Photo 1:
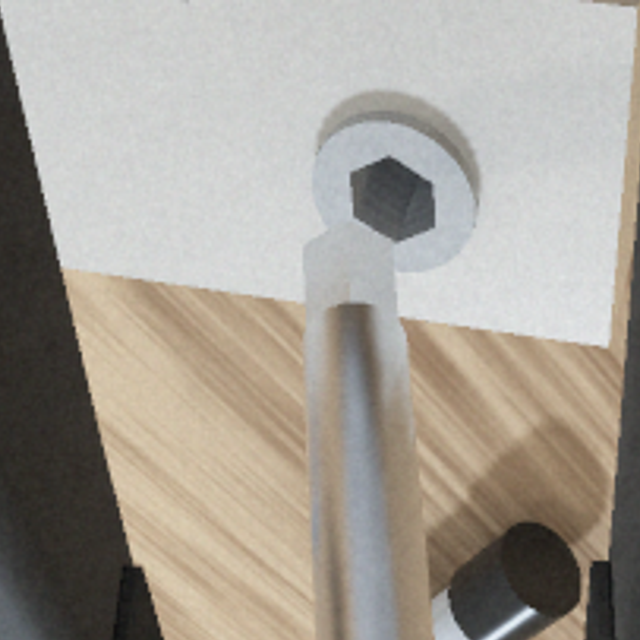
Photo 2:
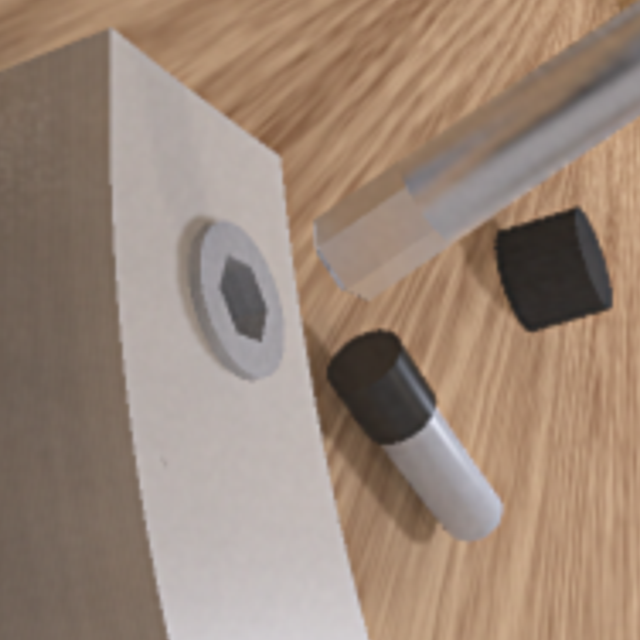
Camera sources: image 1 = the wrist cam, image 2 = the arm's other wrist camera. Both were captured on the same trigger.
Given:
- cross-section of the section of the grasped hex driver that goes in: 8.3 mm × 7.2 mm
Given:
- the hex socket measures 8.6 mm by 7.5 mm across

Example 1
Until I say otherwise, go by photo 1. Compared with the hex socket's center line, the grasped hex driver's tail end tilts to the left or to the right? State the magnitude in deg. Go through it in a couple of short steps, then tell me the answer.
Tip at x=348, y=260
30 mm back along its center line: x=367, y=540
If it were straight, that would be at x=244, y=540
The difference has a component of 114.8 px to the right
At about 13.94 px/mm, that's 114.8 / 13.94 = 8.2 mm
Its tail end leans asin(8.2 / 30) = 16° that way, so its tip points to the left
Final answer: 16 deg right
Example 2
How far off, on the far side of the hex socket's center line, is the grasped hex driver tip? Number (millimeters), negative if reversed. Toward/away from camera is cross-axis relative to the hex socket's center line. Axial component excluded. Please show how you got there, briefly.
Photo 1: tip at x=348, y=260, hex socket at x=392, y=200
Photo 2: tip at x=336, y=263, hex socket at x=244, y=298
Let g be the gap along the axis, d the offset away from photo 1's camera, and s the offset to the right in photo 1
s ≈ -1.7 mm
In photo 1 it looks 5.5 mm out along the axis: 0.65 g + 0.76 d + 0.01 s = 5.5
In photo 2 it looks 8.8 mm out along the axis: 0.88 g + 0.36 d + 0.32 s = 8.8
Solving: g = 11.8 mm, d = -2.8 mm
Final answer: -2.8
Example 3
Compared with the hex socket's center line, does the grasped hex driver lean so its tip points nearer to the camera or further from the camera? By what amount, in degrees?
7 deg further
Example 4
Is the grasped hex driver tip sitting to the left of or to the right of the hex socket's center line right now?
left
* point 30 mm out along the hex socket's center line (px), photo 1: x=300, y=455
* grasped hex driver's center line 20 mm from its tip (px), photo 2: x=520, y=137
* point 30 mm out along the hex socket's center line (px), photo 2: x=536, y=213
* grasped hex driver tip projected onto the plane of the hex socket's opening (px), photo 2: x=225, y=295
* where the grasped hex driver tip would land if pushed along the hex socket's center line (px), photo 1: x=384, y=164
